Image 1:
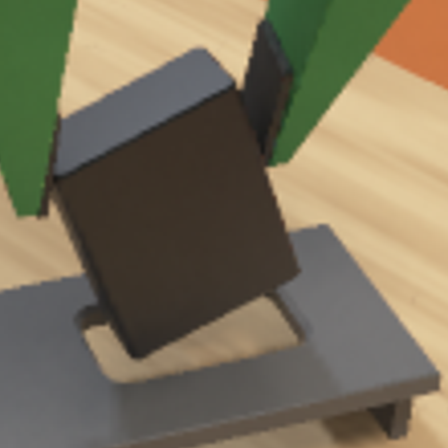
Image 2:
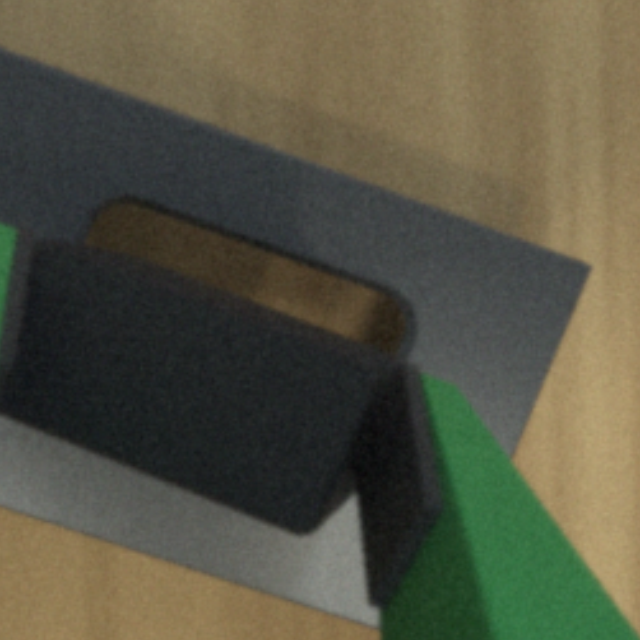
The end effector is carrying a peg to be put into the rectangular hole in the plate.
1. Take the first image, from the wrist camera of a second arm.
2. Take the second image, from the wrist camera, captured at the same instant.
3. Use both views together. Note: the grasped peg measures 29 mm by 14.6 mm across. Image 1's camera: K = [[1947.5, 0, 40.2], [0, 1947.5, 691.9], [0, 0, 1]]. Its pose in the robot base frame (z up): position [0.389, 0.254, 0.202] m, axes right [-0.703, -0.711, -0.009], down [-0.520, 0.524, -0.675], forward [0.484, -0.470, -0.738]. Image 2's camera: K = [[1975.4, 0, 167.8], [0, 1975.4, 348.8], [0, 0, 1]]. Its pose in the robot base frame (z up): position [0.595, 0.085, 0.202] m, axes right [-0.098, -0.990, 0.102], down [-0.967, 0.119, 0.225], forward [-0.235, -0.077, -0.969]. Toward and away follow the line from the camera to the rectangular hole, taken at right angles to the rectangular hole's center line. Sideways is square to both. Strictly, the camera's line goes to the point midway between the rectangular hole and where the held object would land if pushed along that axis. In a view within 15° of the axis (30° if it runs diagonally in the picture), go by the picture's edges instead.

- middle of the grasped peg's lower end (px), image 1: [202, 297]
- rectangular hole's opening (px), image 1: [192, 325]
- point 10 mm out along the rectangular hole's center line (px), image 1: [195, 272]
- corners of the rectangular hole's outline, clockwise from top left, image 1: [73, 312], [267, 271], [313, 338], [113, 382]
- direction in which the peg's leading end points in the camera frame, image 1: [0.36, 0.63, 0.69]
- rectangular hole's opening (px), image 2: [229, 341]
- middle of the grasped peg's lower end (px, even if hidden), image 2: [236, 376]
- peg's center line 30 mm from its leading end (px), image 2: [183, 384]
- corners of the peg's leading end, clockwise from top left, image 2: [127, 257], [400, 363], [348, 497], [77, 389]
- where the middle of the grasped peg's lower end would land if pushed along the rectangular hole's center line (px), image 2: [227, 360]
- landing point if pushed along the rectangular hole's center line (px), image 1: [200, 331]
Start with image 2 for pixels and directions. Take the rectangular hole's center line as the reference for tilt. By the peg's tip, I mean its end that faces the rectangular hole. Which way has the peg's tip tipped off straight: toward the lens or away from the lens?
Away from the lens, by 19°.
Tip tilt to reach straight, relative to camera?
19° toward the camera.
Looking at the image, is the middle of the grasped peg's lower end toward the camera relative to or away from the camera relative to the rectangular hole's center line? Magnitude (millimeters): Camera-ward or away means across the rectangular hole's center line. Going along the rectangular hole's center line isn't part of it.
away, 1.6 mm
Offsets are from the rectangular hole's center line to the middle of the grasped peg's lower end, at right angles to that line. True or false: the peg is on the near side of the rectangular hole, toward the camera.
False
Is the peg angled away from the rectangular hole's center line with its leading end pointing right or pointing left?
right
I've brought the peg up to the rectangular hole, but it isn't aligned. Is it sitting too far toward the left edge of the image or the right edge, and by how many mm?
The left edge, 1.1 mm
